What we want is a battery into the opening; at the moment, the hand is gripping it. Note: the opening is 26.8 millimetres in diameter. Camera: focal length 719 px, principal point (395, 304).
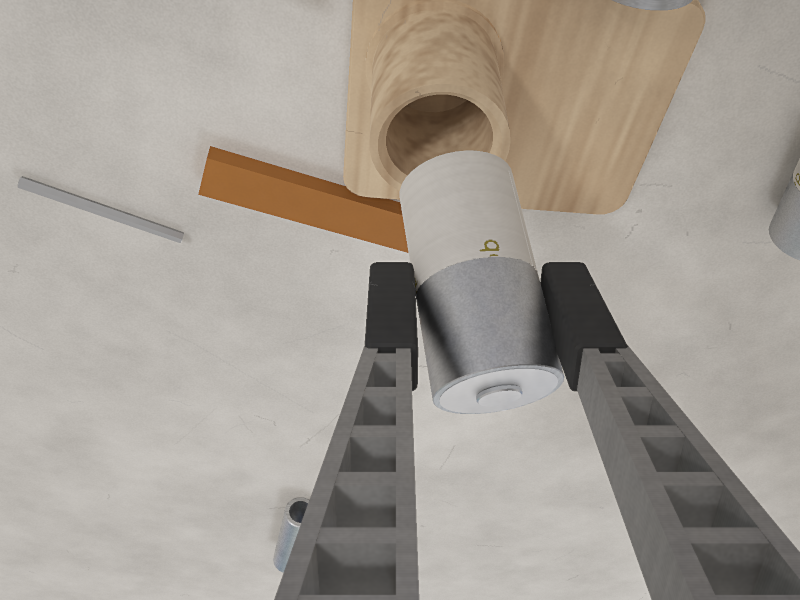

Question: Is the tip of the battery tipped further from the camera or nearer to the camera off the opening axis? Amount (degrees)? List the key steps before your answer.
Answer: Tip at (455, 186)
50 mm back along its center line: (498, 392)
If it were straight, that would be at (470, 364)
The difference has a component of 37.8 px further from the camera
At about 3.04 px/mm, that's 37.8 / 3.04 = 12.4 mm
Its rear end leans asin(12.4 / 50) = 14° that way, so its tip points nearer to the camera
=> Nearer, 14 degrees

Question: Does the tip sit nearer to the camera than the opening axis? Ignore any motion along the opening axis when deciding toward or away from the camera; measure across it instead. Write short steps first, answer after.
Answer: Tip at (455, 186), opening at (439, 146)
Gap along the axis ≈ 19.1 mm
Pushed straight in, it lands at (451, 136)
Its miss has a component of 8.8 px nearer to the camera
Scale that way ≈ 3.35 px/mm
Offset = 8.8 / 3.35 = 2.6 mm
=> Yes

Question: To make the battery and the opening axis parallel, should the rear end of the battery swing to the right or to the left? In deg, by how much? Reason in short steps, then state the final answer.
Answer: Tip at (455, 186)
50 mm back along its center line: (498, 392)
If it were straight, that would be at (470, 364)
The difference has a component of 27.1 px to the right
At about 5.33 px/mm, that's 27.1 / 5.33 = 5.1 mm
Its rear end leans asin(5.1 / 50) = 6° that way, so its tip points to the left
=> Left, 6 degrees

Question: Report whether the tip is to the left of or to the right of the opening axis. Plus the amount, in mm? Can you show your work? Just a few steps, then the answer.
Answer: Tip at (455, 186), opening at (439, 146)
Gap along the axis ≈ 19.1 mm
Pushed straight in, it lands at (451, 136)
Its miss has a component of 12.5 px to the right
Scale that way ≈ 4.07 px/mm
Offset = 12.5 / 4.07 = 3.1 mm
=> Right, 3.1 mm

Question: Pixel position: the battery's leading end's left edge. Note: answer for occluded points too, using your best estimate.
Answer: (399, 196)

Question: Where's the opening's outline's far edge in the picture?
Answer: (443, 187)

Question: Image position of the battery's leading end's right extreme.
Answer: (512, 176)

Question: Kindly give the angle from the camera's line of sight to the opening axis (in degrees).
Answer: 37 degrees

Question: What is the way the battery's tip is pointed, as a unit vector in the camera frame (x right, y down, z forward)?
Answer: [-0.13, -0.88, 0.45]

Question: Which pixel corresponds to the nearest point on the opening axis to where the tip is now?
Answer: (443, 196)
